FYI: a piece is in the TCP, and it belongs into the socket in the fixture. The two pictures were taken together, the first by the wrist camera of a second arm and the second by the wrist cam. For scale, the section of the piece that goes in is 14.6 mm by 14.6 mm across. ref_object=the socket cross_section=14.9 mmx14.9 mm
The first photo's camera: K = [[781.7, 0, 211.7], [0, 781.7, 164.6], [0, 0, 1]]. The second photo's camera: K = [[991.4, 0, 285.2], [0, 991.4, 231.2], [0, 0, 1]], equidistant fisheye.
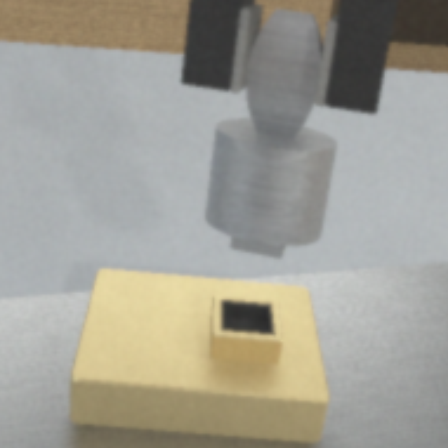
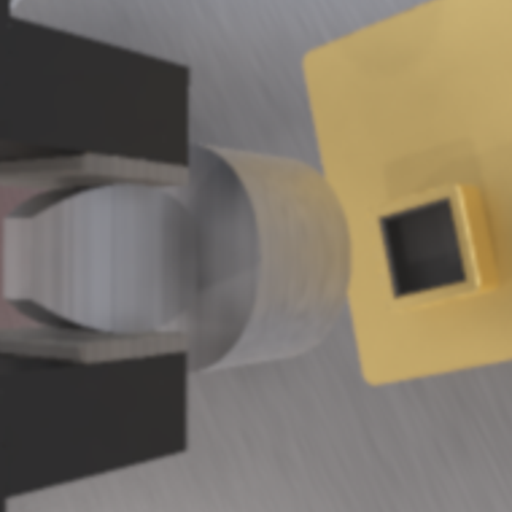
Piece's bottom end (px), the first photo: (259, 244)
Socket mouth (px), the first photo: (247, 316)
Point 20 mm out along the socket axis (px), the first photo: (255, 261)
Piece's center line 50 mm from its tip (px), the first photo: (285, 71)
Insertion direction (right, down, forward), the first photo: [-0.10, 0.90, 0.41]
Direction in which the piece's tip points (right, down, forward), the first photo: [-0.12, 0.94, 0.32]
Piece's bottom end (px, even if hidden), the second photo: (299, 257)
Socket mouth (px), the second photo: (421, 248)
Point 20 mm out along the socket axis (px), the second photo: (365, 249)
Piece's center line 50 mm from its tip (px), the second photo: (103, 258)
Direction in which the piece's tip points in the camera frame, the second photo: [0.52, 0.02, 0.85]
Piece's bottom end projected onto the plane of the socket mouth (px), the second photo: (390, 255)
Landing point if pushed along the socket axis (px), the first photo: (247, 330)

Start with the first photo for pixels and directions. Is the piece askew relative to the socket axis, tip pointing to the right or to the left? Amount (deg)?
0°

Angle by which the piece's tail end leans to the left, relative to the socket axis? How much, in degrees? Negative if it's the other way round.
0

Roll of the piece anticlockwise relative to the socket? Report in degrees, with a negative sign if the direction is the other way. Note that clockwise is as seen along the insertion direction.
-13

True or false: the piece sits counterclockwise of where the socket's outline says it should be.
False.

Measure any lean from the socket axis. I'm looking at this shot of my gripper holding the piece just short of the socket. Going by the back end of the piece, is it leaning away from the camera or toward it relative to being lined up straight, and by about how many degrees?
Away from the camera, 6°

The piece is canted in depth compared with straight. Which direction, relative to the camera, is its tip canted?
Toward the camera

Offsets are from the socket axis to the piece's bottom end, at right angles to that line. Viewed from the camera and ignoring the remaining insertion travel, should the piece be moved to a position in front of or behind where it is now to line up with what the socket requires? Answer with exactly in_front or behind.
behind

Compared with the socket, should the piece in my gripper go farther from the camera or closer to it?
It should go farther from the camera.

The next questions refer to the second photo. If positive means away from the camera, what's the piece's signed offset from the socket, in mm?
+7.0 mm
